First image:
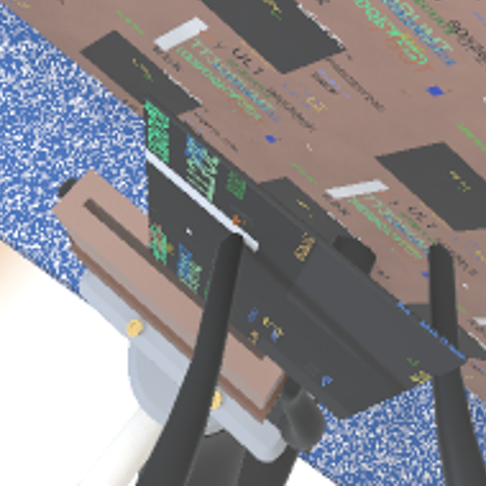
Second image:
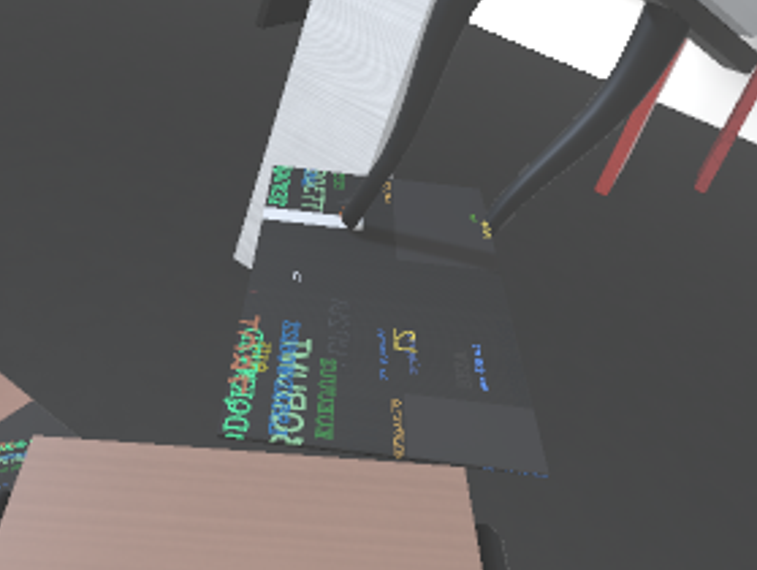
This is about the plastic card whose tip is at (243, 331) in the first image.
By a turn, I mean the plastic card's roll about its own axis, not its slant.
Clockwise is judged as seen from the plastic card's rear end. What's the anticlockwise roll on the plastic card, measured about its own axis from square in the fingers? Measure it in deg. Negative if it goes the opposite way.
-31.6

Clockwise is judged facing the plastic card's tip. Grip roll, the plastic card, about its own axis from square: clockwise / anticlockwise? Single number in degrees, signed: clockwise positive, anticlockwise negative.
-31.6

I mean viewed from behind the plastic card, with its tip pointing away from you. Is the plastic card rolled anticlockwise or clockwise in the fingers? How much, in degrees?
31.6° clockwise

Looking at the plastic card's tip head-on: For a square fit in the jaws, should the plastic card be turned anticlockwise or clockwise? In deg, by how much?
31.6° clockwise
